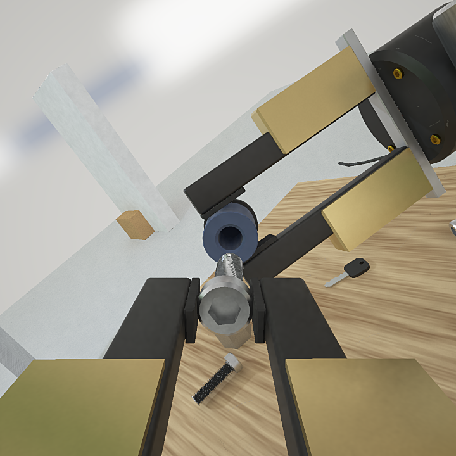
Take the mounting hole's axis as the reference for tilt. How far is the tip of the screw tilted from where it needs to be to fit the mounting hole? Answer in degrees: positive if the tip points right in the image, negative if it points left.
+2°

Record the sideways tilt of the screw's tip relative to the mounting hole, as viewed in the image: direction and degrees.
Right, 2°

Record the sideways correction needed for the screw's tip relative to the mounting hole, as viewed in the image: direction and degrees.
Left, 2°

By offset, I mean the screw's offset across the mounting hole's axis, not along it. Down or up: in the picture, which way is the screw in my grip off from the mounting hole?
down
